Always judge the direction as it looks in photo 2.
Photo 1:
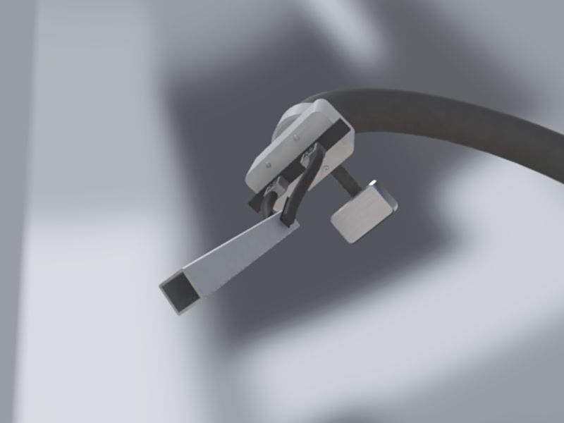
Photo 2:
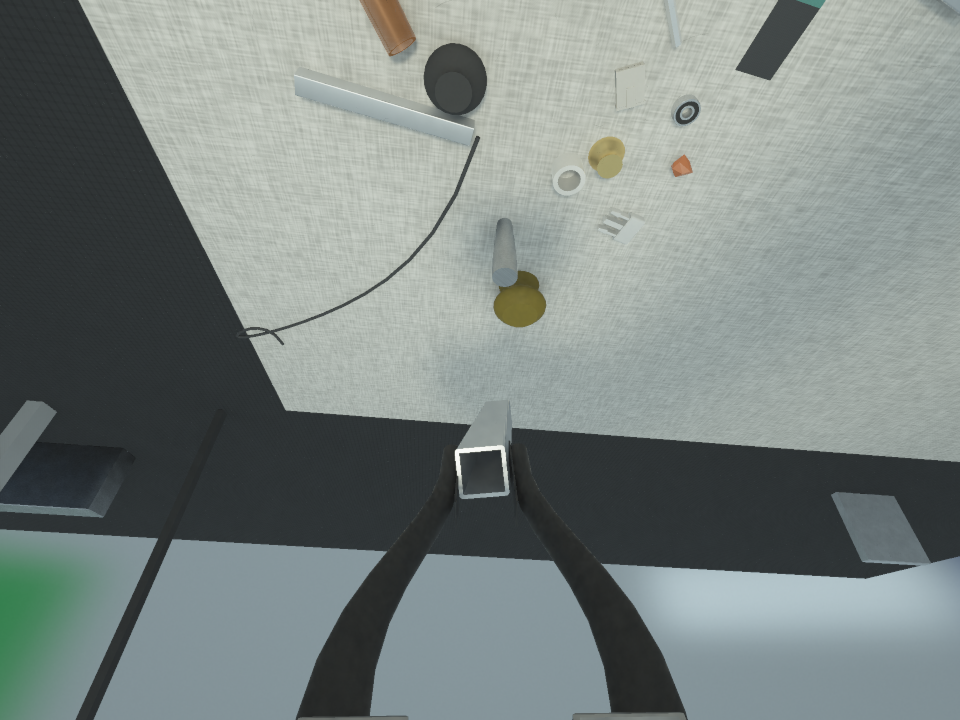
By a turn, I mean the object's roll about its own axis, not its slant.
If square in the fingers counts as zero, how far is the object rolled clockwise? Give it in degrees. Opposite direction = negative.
-5
